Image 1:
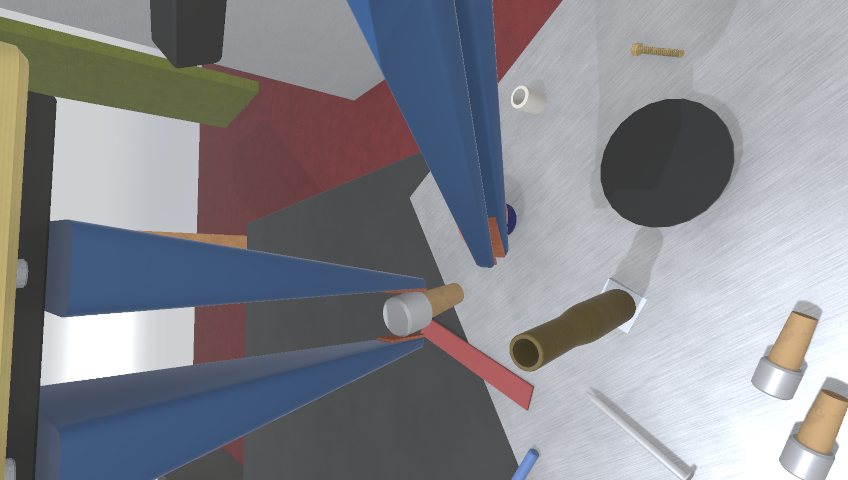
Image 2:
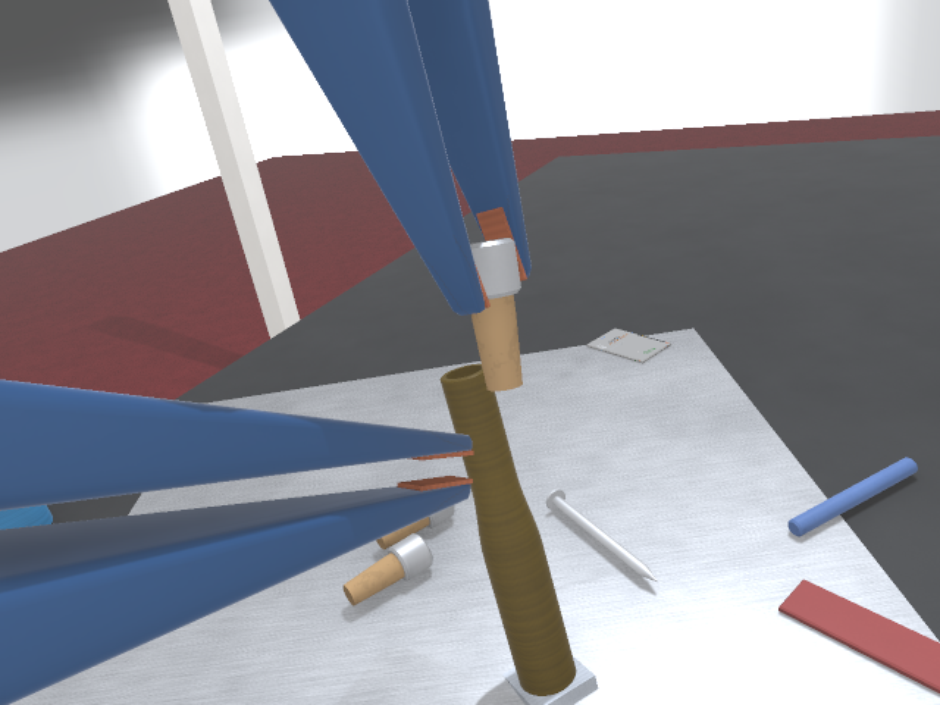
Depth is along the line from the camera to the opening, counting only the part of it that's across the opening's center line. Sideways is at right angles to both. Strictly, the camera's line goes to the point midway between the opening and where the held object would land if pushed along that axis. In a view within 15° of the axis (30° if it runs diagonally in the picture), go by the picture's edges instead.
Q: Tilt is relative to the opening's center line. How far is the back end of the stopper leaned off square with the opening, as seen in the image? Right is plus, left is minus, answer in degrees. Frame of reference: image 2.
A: 6°

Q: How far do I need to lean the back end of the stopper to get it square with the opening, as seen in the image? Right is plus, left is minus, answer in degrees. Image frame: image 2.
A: -6°

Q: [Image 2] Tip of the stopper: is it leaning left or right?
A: Left.

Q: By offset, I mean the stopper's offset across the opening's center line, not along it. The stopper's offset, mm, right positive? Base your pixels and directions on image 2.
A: 9.9 mm

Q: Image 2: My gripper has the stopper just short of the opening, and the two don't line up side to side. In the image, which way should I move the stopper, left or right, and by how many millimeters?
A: Left, 9.9 mm

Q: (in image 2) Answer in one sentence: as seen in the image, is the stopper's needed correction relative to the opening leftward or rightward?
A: Its needed correction is leftward.

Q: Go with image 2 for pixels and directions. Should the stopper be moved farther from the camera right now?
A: Yes

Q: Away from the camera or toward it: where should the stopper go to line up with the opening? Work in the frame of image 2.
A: Away from it

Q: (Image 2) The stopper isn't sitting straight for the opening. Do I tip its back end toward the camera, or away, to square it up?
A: Toward

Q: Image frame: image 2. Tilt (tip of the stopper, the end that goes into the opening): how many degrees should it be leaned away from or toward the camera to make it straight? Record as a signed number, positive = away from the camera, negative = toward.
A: 4°

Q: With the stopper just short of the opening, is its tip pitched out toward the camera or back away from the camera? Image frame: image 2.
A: Out toward the camera
